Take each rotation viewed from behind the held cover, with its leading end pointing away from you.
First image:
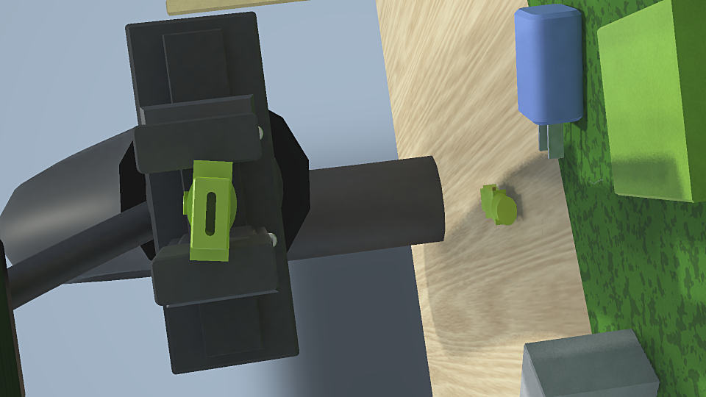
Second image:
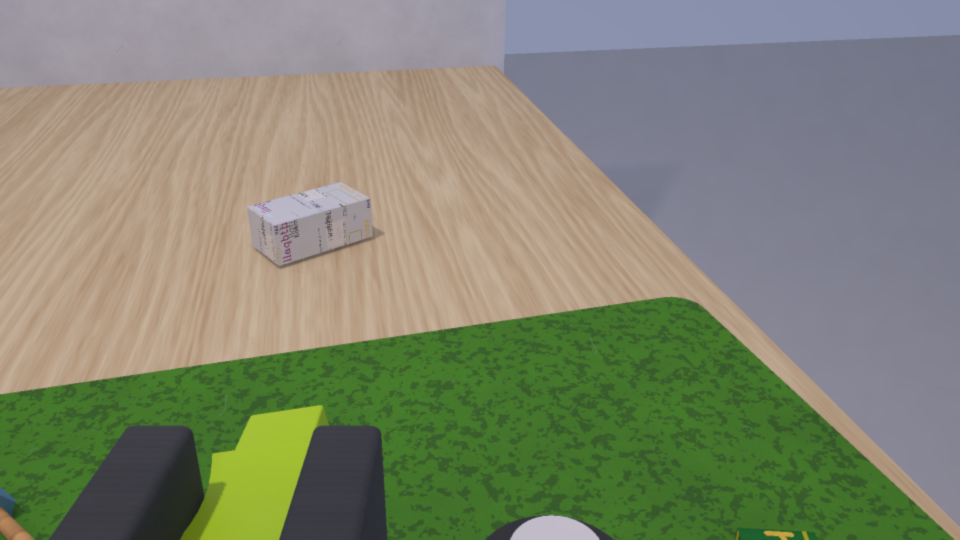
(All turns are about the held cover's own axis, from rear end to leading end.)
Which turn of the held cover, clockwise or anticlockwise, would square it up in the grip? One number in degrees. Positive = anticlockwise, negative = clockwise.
-10
